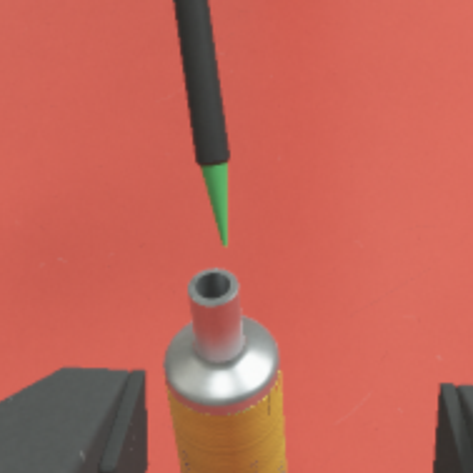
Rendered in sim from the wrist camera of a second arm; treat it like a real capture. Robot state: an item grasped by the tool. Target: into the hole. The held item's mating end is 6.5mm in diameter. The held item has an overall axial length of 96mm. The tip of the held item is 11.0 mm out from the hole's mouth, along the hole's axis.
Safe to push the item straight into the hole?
Not yet. Tilt the item's back end 33.2 degrees toward the camera, pivoting on its leading end. Shift the item 0.39 cm left and 0.15 cm toward the camera. Then guide it straight in.
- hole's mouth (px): (212, 285)
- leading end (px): (225, 246)
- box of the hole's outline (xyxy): [195, 272, 230, 299]
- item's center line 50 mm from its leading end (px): (196, 37)
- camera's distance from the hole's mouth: 21.9 cm
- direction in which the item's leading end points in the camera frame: [0.14, 0.99, 0.03]
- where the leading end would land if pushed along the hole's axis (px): (228, 279)
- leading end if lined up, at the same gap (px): (209, 252)
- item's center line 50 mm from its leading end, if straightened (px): (207, 68)
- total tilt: 33.3 degrees
